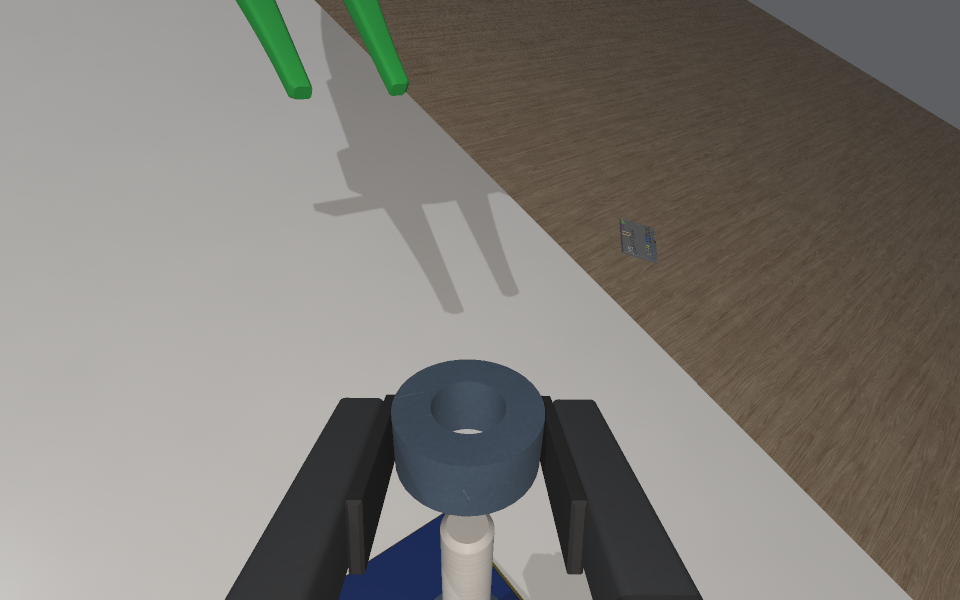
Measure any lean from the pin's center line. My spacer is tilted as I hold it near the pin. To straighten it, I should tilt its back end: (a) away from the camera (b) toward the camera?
b
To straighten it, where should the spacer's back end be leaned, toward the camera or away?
It should be leaned toward the camera.
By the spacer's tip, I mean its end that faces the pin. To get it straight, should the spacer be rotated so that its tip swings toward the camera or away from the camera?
Away from the camera
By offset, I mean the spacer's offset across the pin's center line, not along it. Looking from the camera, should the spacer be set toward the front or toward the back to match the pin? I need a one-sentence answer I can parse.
It should be set toward the back.
